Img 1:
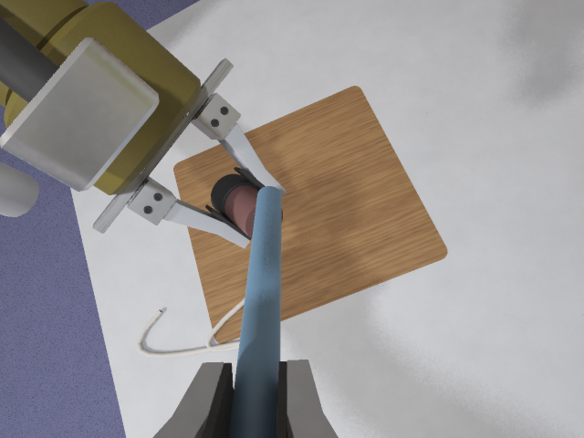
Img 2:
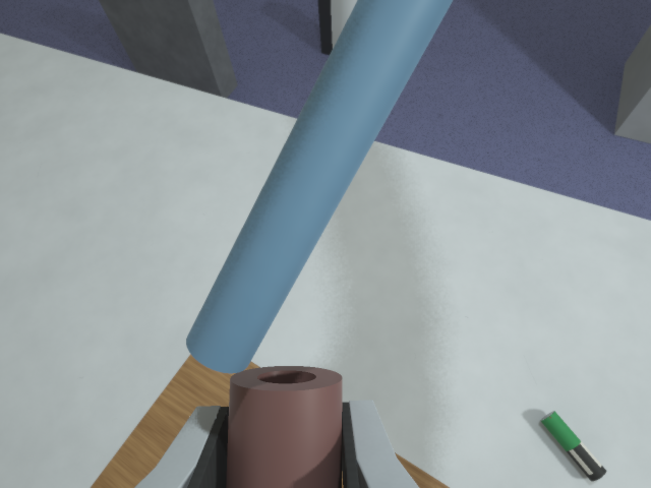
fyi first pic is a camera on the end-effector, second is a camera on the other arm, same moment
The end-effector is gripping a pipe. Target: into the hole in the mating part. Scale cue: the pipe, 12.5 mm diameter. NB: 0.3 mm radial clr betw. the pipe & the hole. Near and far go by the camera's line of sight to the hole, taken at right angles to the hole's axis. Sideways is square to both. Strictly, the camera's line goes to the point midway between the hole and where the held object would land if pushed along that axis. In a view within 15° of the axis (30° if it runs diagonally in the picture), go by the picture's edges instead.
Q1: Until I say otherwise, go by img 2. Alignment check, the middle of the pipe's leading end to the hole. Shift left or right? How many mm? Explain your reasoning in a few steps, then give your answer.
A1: Tip at [218, 349], hole at [286, 376]
Gap along the axis ≈ 8.1 mm
Pushed straight in, it lands at [217, 394]
Its miss has a component of 68.8 px left
Scale that way ≈ 4.99 px/mm
Offset = 68.8 / 4.99 = 13.8 mm
So: 13.8 mm right
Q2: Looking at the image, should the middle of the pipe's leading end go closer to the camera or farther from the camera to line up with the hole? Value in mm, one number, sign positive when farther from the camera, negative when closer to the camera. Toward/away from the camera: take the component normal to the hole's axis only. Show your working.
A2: Img 2: tip at [218, 349], hole at [286, 376]
Img 1: tip at [269, 196], hole at [264, 221]
Let g be the gap along the axis, d the offset away from img 2's camera, and s the offset to the right in img 2
s ≈ -13.8 mm
In img 2 it looks 4.9 mm out along the axis: 0.98 g + 0.21 d + 0.02 s = 4.9
In img 1 it looks -5.9 mm out along the axis: 0.67 g + 0.73 d + 0.13 s = -5.9
Solving: g = 8.1 mm, d = -13.0 mm
So: 13.0
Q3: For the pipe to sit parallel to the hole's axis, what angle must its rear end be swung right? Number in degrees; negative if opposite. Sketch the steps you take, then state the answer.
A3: Tip at [218, 349]
50 mm back along its center line: [351, 100]
If it were straight, that would be at [229, 95]
The difference has a component of 115.5 px right
At about 5.6 px/mm, that's 115.5 / 5.6 = 20.6 mm
Its rear end leans asin(20.6 / 50) = 24° that way, so its tip points left
So: -24
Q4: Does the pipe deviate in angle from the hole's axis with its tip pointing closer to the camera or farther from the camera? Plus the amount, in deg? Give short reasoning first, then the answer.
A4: If it were straight, the pipe would be seen about 82° from end-on
It's seen about 57° from end-on
Its rear end leans 82 - 57 = 25° closer to the camera, so its tip points farther from the camera
So: 25 deg farther
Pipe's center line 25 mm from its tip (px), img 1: [267, 224]
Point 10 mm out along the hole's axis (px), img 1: [274, 228]
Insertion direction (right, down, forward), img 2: [-0.01, 0.99, -0.11]
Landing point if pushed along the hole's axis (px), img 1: [261, 191]
